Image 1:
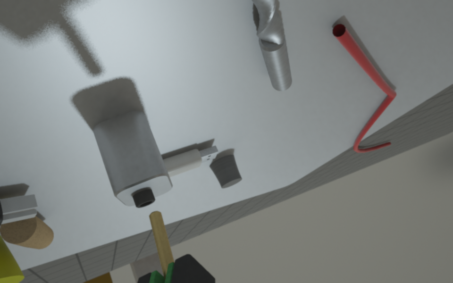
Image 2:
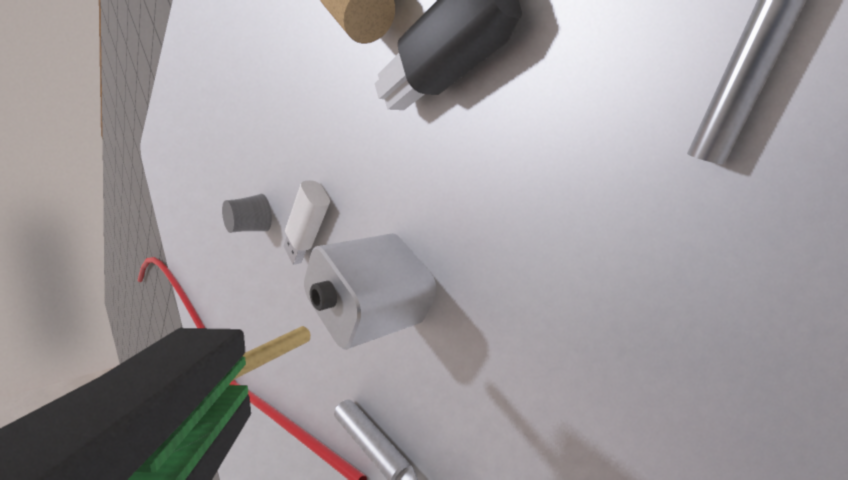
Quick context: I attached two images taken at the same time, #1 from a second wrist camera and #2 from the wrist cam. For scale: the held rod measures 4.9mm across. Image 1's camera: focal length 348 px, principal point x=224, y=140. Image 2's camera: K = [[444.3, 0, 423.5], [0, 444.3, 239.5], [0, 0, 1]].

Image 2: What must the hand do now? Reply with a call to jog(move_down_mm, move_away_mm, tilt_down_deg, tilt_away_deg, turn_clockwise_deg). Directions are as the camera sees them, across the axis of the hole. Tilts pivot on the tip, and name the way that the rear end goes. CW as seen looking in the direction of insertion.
jog(-9.2, 3.3, -7, 11, 0)
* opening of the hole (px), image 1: x=146, y=204
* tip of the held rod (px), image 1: x=154, y=213
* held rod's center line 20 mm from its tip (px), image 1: x=167, y=262
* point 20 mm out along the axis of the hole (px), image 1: x=162, y=249
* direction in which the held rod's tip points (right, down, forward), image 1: [-0.33, -0.79, 0.51]
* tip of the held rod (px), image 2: x=306, y=333
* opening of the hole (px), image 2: x=315, y=297
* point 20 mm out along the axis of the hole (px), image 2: x=249, y=314
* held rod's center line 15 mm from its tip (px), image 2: x=260, y=355
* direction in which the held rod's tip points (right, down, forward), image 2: [0.58, -0.22, 0.79]
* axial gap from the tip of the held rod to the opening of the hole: 0.69 cm
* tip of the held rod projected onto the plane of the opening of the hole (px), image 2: x=328, y=326
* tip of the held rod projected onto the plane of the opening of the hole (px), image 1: x=148, y=196

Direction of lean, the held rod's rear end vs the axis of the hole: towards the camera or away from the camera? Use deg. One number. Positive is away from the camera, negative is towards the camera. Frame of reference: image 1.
-12

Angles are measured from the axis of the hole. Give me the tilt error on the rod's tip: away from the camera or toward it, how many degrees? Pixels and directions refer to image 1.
Away from the camera, 12°
